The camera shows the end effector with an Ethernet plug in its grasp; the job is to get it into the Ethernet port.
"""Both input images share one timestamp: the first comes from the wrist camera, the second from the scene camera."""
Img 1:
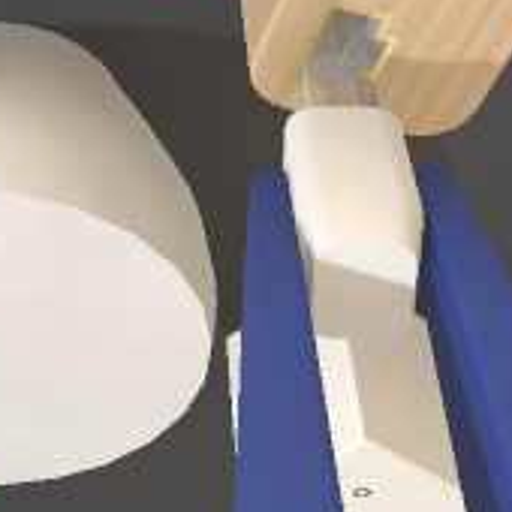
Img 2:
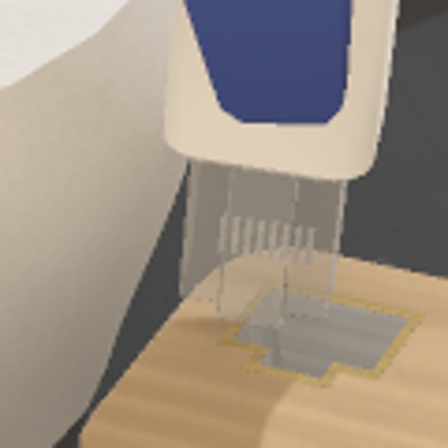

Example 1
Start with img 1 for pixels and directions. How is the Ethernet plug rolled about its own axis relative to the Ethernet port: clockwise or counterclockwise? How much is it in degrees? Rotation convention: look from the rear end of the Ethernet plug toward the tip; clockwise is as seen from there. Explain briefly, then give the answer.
Across its tip, its midline runs from [293, 92] to [361, 92]
Matched to the Ethernet port, that would run from [295, 83] to [359, 101]
So it's rolled about 18° counterclockwise
Answer: 18° counterclockwise
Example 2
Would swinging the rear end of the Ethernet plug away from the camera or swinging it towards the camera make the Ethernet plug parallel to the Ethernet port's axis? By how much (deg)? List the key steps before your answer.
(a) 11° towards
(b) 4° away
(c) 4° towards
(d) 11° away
Tip at [327, 92]
30 mm back along its center line: [355, 245]
If it were straight, that would be at [364, 280]
The difference has a component of 32.7 px towards the camera
At about 5.97 px/mm, that's 32.7 / 5.97 = 5.5 mm
Its rear end leans asin(5.5 / 30) = 11° that way, so its tip points away from the camera
Answer: d
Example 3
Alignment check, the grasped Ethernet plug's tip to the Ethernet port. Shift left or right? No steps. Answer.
Right
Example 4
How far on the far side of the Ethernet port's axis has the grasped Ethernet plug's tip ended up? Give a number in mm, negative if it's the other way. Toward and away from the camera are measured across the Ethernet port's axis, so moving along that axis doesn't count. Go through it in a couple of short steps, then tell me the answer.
Img 1: tip at [327, 92], Ethernet port at [339, 47]
Img 2: tip at [257, 286], Ethernet port at [321, 329]
Let g be the gap along the axis, d the offset away from img 1's camera, and s the offset to the right in img 1
s ≈ -2.7 mm
In img 1 it looks 5.3 mm out along the axis: 0.67 g + 0.74 d + 0.01 s = 5.3
In img 2 it looks -4.6 mm across the axis (right is positive): -1.0 d + 0.02 s = -4.6
Solving: g = 2.9 mm, d = 4.5 mm
Answer: 4.5
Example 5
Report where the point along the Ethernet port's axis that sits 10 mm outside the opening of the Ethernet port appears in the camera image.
[351, 101]
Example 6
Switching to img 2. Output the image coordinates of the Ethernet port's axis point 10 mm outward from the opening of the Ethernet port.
[310, 226]
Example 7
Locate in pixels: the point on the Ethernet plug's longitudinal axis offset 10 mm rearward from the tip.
[268, 181]
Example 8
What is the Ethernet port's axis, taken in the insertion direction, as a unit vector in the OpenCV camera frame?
[0.04, 0.77, 0.64]
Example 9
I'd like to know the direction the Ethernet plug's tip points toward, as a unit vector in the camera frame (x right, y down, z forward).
[-0.14, 0.78, 0.61]
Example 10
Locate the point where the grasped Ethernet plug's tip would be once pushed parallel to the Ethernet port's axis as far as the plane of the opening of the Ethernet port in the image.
[261, 315]
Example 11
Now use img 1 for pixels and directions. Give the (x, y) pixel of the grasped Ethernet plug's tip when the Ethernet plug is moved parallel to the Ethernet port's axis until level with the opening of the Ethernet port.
[324, 77]
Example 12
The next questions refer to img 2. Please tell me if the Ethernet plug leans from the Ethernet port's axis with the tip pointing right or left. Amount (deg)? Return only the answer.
11° left
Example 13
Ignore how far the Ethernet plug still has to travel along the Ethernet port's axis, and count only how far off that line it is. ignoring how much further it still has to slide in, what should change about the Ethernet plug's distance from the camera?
make it closer
